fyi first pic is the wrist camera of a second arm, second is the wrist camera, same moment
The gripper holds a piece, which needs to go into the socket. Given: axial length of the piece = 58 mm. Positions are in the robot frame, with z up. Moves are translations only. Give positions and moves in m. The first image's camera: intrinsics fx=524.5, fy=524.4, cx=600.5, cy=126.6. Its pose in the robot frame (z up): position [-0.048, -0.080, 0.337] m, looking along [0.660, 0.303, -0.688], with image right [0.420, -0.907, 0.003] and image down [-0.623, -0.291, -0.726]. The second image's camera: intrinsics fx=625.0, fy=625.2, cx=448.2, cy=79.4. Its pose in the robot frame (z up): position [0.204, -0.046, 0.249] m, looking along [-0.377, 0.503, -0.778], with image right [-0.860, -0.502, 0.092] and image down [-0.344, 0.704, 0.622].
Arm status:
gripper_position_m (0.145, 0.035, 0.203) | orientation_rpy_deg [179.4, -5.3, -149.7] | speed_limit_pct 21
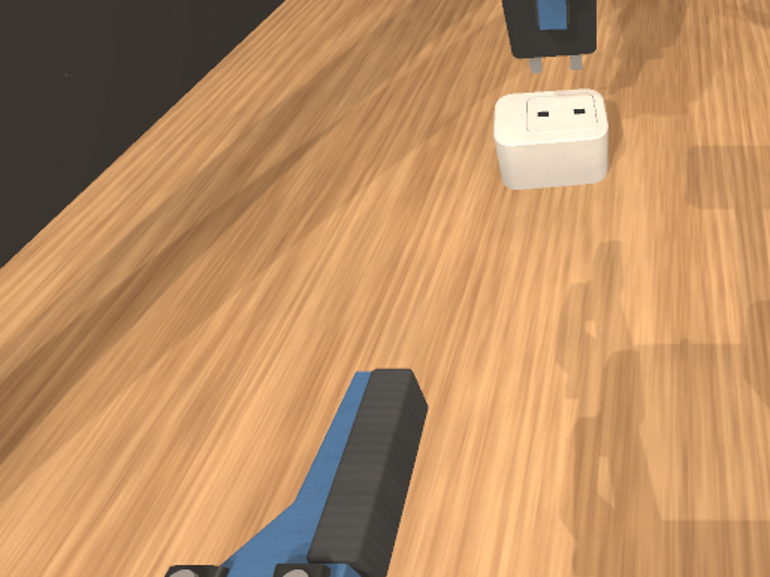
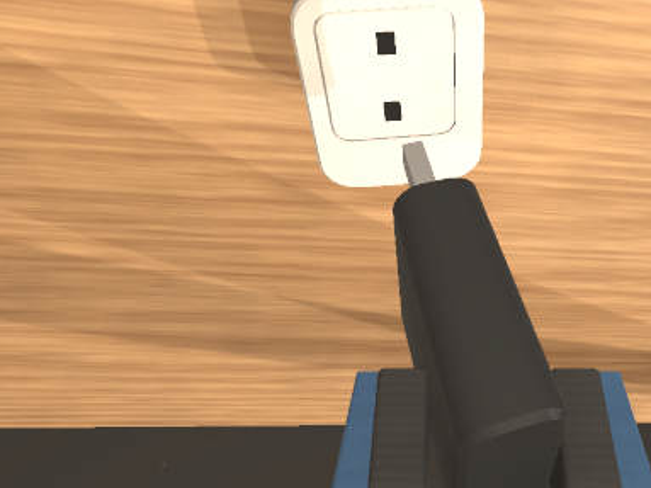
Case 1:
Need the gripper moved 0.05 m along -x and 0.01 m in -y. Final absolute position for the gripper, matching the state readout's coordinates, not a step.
(0.095, 0.025, 0.203)

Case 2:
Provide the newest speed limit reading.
21%
